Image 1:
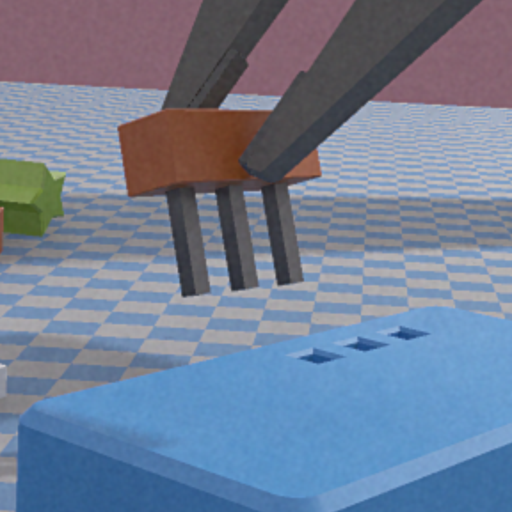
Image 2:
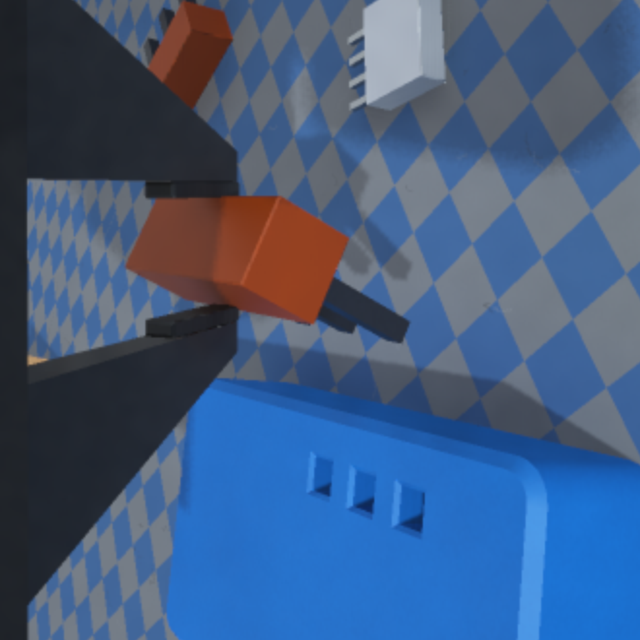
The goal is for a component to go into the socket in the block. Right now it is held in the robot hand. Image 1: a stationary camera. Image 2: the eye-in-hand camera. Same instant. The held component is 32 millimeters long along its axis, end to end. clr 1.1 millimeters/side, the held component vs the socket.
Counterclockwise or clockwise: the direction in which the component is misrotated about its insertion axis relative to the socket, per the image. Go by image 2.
clockwise
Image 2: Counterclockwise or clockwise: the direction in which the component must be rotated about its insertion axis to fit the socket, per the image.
counterclockwise
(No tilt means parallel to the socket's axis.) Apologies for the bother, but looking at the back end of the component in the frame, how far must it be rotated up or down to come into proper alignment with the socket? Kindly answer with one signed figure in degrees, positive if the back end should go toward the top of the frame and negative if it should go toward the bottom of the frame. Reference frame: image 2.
-19°
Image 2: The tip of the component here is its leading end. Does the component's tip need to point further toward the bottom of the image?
No
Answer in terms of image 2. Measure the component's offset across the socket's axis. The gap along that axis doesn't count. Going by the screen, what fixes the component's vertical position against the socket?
Bring it lower
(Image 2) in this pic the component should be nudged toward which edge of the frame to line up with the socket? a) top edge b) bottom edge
b
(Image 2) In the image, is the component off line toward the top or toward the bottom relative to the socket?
Toward the top
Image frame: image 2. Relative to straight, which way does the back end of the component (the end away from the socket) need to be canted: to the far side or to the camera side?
Far side
